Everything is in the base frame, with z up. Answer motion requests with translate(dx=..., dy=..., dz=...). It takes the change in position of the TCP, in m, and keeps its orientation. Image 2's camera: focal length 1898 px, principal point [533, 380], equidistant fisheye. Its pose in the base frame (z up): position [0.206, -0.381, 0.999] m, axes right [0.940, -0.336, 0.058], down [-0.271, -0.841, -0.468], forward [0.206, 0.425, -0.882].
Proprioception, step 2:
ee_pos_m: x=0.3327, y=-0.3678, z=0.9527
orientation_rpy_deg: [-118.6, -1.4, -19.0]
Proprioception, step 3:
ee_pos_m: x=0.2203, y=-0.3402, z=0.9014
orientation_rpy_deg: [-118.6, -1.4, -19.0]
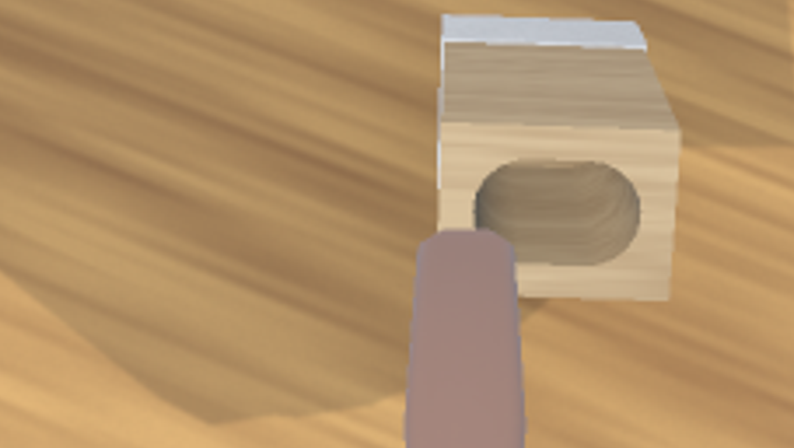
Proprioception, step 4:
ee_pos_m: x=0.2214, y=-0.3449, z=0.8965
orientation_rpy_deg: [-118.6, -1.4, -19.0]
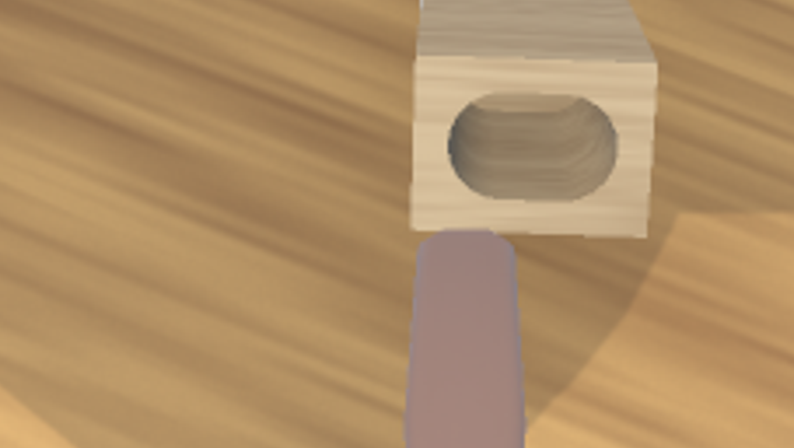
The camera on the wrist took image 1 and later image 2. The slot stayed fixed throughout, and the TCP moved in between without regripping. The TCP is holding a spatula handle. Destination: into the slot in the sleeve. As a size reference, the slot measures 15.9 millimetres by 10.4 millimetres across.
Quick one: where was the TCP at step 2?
x=0.3327, y=-0.3678, z=0.9527
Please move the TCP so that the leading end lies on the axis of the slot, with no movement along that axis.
translate(dx=0.0066, dy=0.0002, dz=0.0028)
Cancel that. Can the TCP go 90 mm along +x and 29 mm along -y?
translate(dx=0.0900, dy=-0.0290, dz=0.0000)
